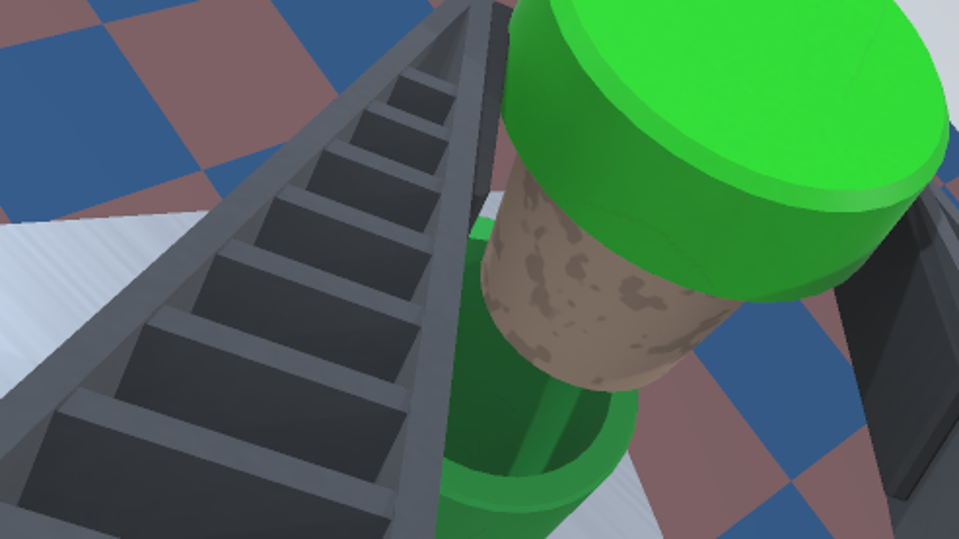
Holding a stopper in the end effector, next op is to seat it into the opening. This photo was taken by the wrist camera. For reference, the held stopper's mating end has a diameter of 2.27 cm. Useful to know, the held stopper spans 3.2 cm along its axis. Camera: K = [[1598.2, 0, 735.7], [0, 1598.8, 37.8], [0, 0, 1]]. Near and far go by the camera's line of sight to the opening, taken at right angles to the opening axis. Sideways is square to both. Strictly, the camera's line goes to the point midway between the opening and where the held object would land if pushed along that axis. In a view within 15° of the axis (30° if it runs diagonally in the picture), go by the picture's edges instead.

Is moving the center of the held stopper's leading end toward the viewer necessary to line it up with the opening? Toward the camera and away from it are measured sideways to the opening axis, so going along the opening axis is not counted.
Yes

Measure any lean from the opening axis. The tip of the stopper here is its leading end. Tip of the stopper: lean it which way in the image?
Left

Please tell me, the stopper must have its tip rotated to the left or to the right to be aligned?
To the left.

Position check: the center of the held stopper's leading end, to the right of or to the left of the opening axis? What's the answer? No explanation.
Right

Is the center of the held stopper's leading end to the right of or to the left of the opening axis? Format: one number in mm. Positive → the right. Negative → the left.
3.0

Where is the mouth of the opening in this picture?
x=492, y=351

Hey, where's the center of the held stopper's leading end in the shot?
x=585, y=297

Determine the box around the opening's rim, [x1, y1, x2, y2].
[363, 237, 611, 476]

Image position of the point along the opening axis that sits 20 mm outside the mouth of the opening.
x=603, y=219

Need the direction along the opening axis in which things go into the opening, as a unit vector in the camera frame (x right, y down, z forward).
[-0.52, 0.62, 0.59]

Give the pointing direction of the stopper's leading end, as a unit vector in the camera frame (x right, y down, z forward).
[-0.44, 0.69, 0.57]

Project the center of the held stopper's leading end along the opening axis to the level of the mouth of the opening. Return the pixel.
x=531, y=359

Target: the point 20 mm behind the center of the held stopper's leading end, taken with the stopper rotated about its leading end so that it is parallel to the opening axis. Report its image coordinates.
x=709, y=154
